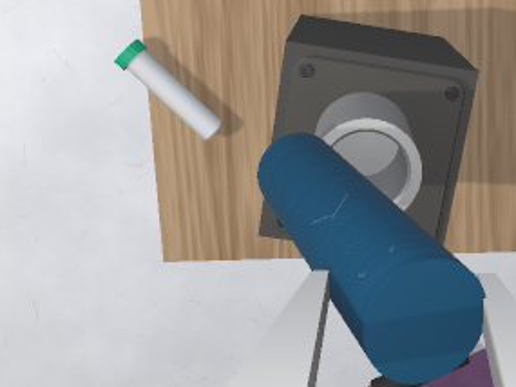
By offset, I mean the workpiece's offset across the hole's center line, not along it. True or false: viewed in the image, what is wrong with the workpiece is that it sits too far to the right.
False
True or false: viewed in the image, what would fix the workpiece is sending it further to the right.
True
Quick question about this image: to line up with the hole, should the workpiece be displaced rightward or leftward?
It should be displaced rightward.
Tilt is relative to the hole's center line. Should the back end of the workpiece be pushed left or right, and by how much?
Left, 18.2°
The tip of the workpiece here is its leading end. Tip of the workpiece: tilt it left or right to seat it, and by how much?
Right by 18.2°
